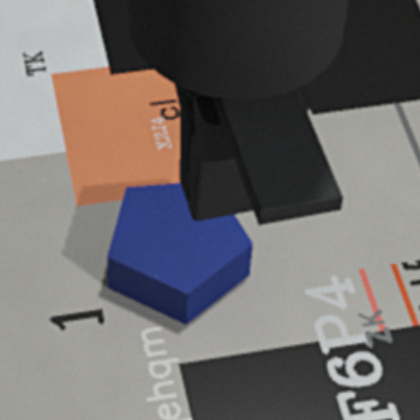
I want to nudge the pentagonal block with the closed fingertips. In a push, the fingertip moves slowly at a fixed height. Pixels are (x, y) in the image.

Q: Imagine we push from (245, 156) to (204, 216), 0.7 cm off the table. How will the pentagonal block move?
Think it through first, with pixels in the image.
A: In the image, it goes mostly down.
The center of mass is at (176, 247). Projected to the push's height, it's at (176, 253).
The push's line passes through the center of mass.
Pushing down, through the center of mass, slides it with almost no turn.
Answer: It slides along with almost no turn.
